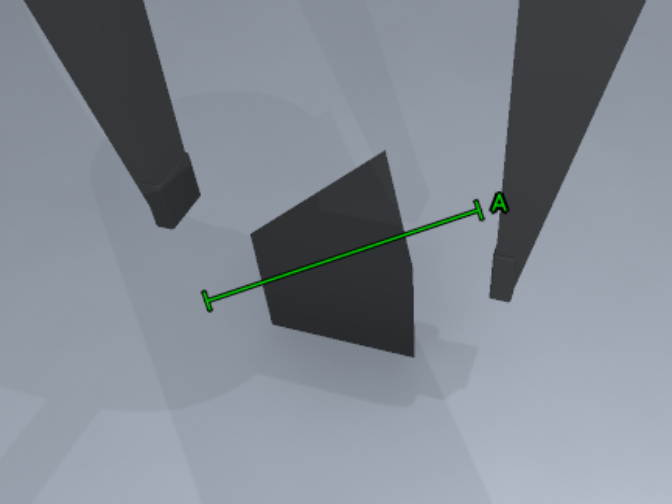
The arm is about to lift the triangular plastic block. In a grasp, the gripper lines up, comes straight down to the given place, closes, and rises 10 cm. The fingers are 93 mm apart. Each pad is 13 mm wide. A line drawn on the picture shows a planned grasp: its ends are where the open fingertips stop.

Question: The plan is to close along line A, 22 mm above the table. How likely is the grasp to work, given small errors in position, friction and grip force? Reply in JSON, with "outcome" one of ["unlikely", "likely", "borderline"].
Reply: {"outcome": "likely"}
